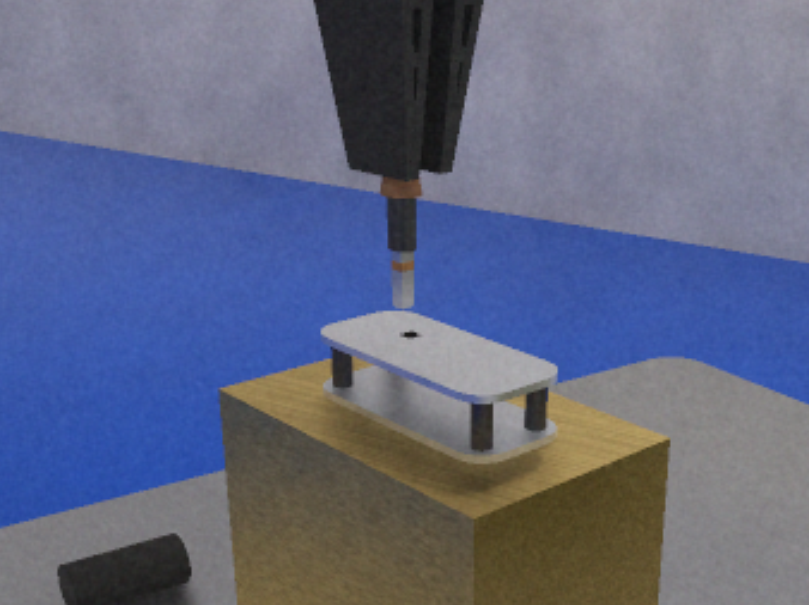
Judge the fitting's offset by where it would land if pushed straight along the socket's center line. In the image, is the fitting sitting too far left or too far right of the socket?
Left
